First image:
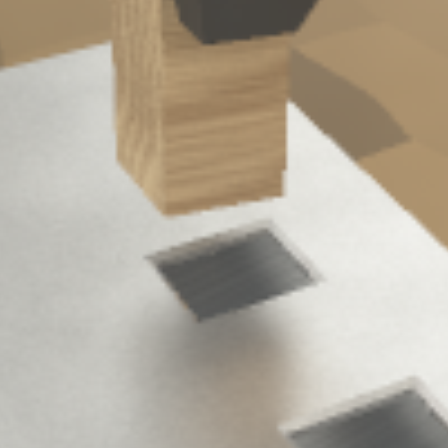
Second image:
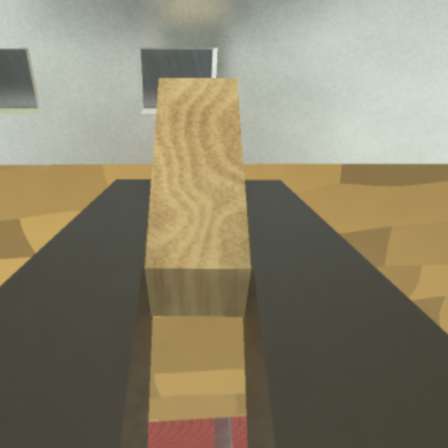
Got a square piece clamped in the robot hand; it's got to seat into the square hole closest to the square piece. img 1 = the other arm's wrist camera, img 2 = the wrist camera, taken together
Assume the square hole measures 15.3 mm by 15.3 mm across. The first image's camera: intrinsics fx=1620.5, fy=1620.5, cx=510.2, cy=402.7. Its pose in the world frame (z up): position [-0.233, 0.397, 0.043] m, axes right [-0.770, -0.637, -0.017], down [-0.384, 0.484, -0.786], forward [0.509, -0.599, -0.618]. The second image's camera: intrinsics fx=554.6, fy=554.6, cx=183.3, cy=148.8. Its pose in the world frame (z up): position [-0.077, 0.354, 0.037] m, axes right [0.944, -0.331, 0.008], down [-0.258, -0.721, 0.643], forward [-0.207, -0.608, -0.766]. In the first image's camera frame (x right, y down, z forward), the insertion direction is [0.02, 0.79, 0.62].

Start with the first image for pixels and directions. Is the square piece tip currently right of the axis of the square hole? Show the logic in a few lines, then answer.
Leading end at [199, 178], square hole at [234, 267]
Gap along the axis ≈ 10.8 mm
Pushed straight in, it lands at [211, 254]
Its miss has a component of 20.8 px left
Scale that way ≈ 8.28 px/mm
Offset = 20.8 / 8.28 = 2.5 mm
So: no
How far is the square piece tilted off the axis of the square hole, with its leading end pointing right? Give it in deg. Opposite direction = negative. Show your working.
Leading end at [199, 178]
10 mm back along its center line: [199, 101]
If it were straight, that would be at [188, 102]
The difference has a component of 11.8 px right
At about 8.79 px/mm, that's 11.8 / 8.79 = 1.3 mm
Its rear end leans asin(1.3 / 10) = 7° that way, so its leading end points left
So: -7
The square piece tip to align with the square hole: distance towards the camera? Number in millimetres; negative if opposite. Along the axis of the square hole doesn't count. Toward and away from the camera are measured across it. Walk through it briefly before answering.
The first image: leading end at [199, 178], square hole at [234, 267]
The second image: leading end at [197, 106], square hole at [176, 82]
Let g be the gap along the axis, d the offset away from the first image's camera, and s the offset to the right in the first image
s ≈ -2.5 mm
In the first image it looks 11.1 mm out along the axis: 0.84 g + 0.54 d = 11.1
In the second image it looks 4.2 mm across the axis (right is positive): 0.95 d - 0.31 s = 4.2
Solving: g = 10.9 mm, d = 3.6 mm
So: 3.6
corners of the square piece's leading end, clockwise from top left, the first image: [116, 160], [231, 141], [284, 196], [165, 218]
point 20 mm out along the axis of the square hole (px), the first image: [213, 120]
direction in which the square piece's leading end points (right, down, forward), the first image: [-0.11, 0.81, 0.58]
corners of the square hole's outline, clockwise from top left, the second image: [140, 51], [213, 51], [210, 110], [143, 110]
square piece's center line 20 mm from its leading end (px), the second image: [197, 184]
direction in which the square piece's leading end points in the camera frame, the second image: [0.02, -0.74, 0.67]
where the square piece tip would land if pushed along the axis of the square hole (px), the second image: [196, 77]
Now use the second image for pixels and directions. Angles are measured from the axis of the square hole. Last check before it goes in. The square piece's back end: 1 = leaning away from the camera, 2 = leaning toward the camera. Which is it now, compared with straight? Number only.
1
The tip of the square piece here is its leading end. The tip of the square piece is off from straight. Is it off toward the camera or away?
toward
